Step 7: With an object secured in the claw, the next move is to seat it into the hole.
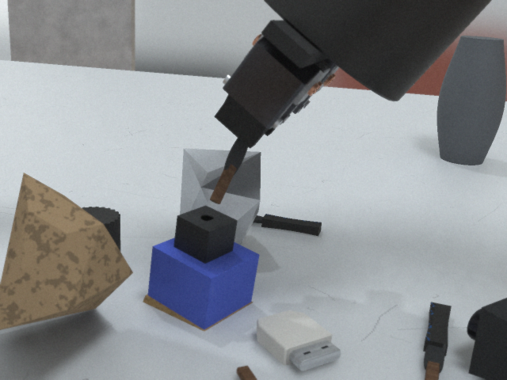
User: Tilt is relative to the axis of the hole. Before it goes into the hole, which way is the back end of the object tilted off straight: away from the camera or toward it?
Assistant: The back end is tilted 34° away from the camera.
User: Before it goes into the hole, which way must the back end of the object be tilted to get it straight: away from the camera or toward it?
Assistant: The back end must be tilted 34° toward the camera.
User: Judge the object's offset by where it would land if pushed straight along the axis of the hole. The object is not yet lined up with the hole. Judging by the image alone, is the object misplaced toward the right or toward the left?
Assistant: Toward the right
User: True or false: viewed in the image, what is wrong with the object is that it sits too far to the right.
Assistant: True
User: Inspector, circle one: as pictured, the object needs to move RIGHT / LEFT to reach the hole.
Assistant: Left
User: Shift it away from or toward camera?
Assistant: Away
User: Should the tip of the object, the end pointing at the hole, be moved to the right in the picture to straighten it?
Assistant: Yes
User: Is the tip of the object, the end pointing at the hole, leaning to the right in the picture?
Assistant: No
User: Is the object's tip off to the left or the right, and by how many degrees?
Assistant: The left, 17°
